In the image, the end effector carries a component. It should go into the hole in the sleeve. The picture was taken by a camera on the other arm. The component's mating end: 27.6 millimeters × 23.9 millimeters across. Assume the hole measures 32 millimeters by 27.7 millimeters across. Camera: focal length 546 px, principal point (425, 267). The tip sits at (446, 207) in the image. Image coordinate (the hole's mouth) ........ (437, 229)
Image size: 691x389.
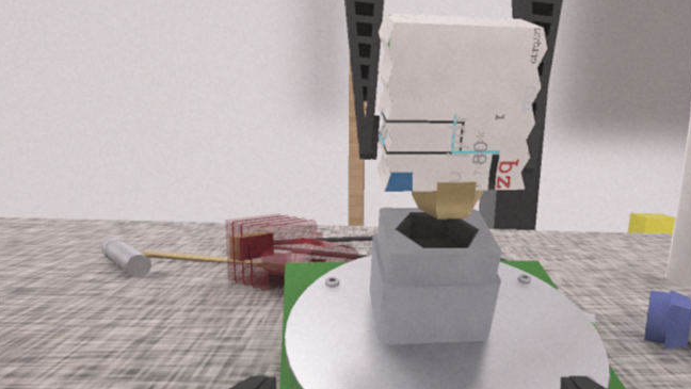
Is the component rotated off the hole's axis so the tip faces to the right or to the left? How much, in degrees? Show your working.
Tip at (446, 207)
50 mm back along its center line: (458, 70)
If it were straight, that would be at (465, 72)
The difference has a component of 7.1 px to the left
At about 3.0 px/mm, that's 7.1 / 3.0 = 2.4 mm
Its back end leans asin(2.4 / 50) = 3° that way, so its tip points to the right
Answer: right, 3 degrees

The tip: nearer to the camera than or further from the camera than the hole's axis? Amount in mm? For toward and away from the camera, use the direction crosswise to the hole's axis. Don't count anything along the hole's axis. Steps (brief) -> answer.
Tip at (446, 207), hole at (437, 229)
Gap along the axis ≈ 10.6 mm
Pushed straight in, it lands at (443, 232)
Its miss has a component of 2.3 px nearer to the camera
Scale that way ≈ 1.18 px/mm
Offset = 2.3 / 1.18 = 1.9 mm
Answer: nearer, 1.9 mm
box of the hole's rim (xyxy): [399, 213, 475, 247]
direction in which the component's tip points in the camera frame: [-0.06, 0.86, 0.51]
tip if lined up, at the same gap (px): (441, 204)
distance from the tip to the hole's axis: 2.9 mm
